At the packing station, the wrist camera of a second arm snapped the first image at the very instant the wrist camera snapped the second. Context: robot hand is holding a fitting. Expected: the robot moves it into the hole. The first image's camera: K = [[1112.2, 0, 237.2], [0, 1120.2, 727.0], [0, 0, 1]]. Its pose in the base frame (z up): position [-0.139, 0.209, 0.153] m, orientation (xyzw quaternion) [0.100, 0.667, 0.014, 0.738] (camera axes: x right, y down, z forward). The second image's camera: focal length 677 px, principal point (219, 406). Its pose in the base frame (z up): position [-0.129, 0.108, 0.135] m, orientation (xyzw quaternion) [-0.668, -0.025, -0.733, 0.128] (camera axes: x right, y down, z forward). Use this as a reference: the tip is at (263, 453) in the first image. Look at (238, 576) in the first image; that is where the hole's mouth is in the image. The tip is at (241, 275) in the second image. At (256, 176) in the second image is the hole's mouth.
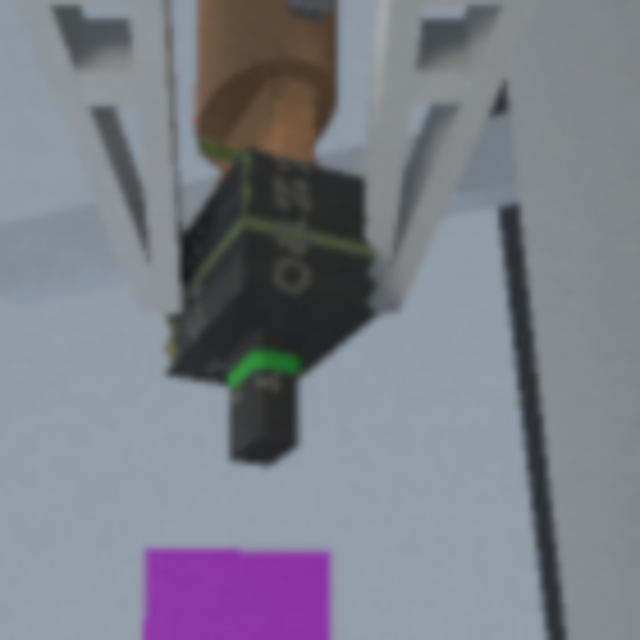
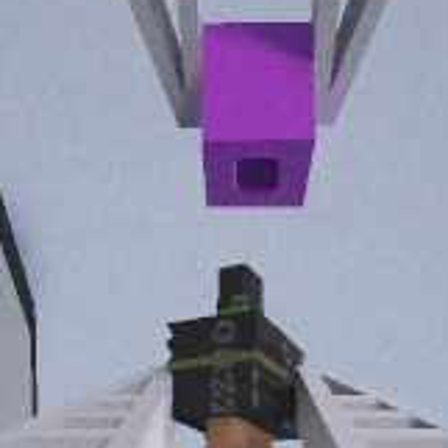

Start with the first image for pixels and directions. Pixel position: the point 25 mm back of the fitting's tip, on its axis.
(264, 257)
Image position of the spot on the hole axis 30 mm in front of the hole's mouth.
(239, 326)
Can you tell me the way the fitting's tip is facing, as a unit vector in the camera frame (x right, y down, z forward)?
[-0.01, 1.00, -0.08]
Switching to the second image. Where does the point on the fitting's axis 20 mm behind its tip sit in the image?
(241, 374)
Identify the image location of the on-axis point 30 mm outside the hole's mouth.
(257, 327)
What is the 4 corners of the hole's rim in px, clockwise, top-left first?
(236, 160), (278, 159), (275, 191), (236, 192)
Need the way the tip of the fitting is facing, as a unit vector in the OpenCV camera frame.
[0.01, -0.97, 0.25]
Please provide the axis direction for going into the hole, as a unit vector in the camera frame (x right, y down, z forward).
[0.01, -0.97, 0.22]
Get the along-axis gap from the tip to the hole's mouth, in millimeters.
17.1
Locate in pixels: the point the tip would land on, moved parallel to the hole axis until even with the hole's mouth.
(240, 195)
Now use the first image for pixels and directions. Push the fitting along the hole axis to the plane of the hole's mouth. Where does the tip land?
(263, 590)
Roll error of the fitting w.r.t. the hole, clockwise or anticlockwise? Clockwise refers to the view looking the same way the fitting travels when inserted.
anticlockwise
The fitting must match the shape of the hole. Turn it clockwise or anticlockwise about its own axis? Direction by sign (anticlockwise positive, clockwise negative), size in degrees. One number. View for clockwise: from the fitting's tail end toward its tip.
-24
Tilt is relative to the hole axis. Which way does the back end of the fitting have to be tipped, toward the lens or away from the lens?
Away from the lens
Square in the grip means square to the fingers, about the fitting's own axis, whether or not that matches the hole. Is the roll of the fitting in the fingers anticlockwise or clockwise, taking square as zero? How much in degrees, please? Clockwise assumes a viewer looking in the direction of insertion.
24 degrees anticlockwise
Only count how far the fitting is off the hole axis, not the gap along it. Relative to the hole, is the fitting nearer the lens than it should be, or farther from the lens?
Farther
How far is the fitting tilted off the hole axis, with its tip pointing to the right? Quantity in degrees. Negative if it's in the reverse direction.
0
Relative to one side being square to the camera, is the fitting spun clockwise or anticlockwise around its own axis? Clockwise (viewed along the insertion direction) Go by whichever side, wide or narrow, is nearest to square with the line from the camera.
anticlockwise
